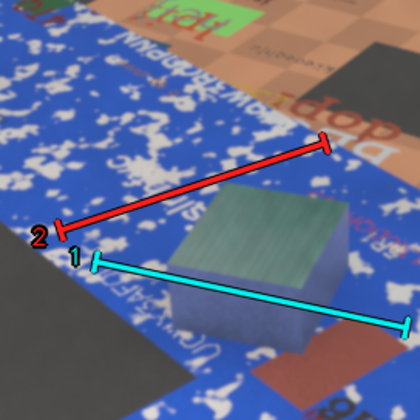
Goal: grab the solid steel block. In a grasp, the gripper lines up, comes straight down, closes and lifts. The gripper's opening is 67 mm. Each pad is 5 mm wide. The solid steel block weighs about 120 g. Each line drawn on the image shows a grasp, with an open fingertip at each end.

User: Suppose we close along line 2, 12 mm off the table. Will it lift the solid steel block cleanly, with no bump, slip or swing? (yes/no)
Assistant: no
